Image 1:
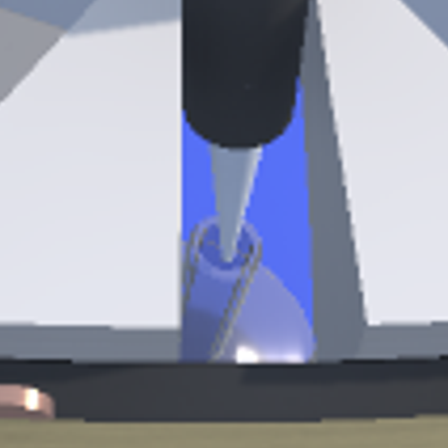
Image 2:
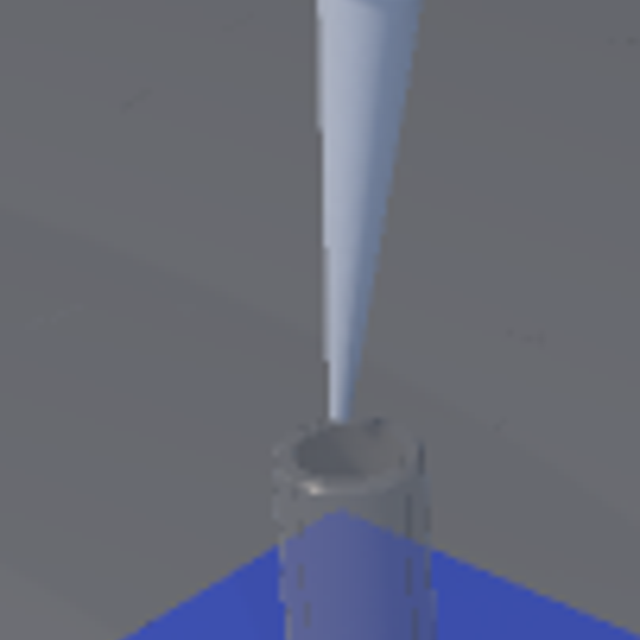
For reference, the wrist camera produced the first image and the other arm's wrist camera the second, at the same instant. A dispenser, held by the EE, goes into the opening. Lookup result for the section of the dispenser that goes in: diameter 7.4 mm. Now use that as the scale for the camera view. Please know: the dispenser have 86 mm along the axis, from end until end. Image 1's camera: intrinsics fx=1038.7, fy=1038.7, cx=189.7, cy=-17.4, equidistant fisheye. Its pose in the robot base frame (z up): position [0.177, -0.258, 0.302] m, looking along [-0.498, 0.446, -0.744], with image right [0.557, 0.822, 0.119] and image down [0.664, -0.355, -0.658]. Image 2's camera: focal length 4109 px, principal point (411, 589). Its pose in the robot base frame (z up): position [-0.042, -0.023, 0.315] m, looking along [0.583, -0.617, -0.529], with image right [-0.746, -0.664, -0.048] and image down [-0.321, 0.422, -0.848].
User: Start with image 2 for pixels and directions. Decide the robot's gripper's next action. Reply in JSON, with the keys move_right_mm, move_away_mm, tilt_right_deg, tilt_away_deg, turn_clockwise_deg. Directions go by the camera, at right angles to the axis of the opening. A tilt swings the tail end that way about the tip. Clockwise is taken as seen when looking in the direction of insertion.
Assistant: {"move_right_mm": 0.4, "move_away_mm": -2.6, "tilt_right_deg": -7, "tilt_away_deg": 1, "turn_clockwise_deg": 0}
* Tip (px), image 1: (227, 258)
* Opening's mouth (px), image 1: (226, 245)
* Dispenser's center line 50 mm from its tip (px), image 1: (244, 20)
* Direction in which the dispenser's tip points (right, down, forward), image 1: [-0.01, 0.69, 0.72]
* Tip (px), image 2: (339, 415)
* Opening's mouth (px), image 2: (348, 451)
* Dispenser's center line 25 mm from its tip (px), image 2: (362, 94)
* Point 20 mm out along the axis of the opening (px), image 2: (332, 195)
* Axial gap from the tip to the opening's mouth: 1.4 mm
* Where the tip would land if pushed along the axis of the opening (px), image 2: (341, 433)
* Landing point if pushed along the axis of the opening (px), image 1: (225, 262)
